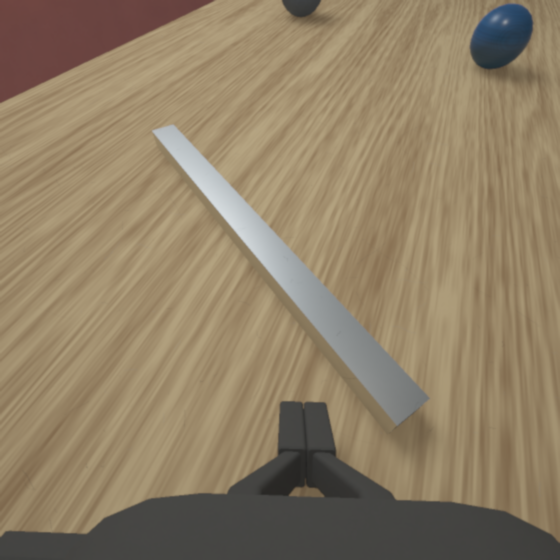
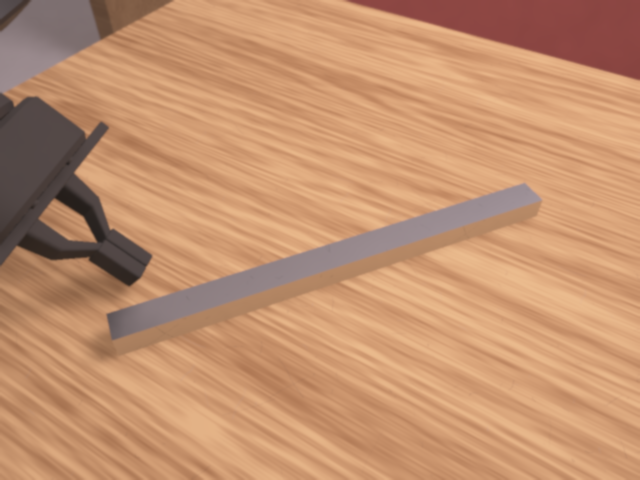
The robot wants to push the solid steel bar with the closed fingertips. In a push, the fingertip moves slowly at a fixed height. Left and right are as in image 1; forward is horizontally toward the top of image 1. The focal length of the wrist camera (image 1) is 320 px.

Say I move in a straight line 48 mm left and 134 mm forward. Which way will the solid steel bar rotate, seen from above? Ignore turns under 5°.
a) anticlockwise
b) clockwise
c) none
c

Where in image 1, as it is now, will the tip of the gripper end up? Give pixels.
(220, 200)

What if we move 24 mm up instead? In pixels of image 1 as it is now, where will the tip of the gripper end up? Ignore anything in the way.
(306, 397)
